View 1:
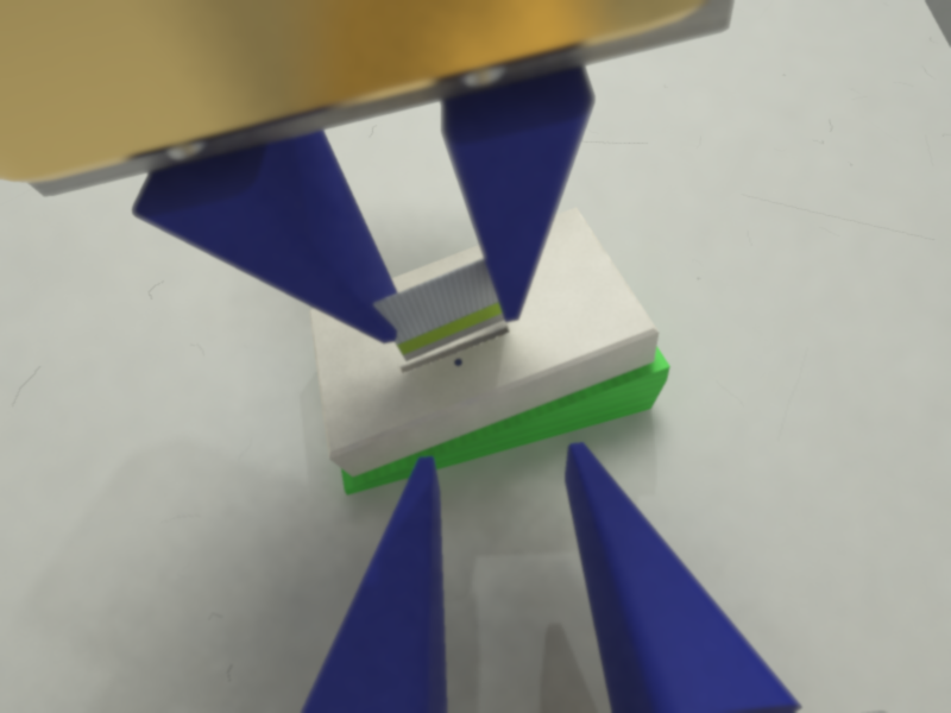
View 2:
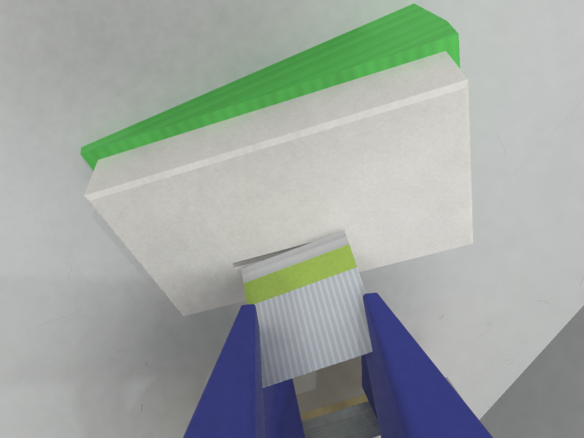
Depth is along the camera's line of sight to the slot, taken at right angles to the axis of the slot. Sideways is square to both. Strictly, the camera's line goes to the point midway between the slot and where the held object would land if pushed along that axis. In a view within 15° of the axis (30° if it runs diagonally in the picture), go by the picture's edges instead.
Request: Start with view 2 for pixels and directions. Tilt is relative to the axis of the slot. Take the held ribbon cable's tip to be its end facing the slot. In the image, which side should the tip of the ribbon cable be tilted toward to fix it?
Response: Right

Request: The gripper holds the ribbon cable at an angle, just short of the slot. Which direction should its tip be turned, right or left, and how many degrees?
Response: Right, 7 degrees

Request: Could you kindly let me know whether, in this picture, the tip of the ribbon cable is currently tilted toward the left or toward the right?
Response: The tip is tilted toward the left.

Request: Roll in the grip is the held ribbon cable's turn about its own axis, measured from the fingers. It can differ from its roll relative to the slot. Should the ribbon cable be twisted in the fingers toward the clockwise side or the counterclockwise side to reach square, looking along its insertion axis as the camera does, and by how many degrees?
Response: the clockwise side, 18 degrees

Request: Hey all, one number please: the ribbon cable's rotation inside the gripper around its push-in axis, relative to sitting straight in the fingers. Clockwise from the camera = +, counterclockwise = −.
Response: -18°

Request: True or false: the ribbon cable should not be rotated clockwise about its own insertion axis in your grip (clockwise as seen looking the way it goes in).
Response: False

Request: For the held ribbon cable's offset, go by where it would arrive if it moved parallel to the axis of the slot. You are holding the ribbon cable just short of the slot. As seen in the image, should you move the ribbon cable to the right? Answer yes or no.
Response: No

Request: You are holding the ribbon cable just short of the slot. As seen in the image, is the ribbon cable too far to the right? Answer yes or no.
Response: Yes

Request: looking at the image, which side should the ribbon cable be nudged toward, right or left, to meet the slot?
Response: left

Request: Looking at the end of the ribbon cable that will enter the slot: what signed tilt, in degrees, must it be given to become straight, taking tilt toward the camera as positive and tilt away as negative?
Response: -11°

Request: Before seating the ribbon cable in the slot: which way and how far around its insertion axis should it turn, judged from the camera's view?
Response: clockwise 5°

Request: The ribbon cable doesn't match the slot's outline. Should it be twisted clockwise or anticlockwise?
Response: clockwise

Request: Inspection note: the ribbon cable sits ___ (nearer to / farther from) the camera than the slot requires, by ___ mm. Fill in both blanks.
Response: Nearer to, 2 mm
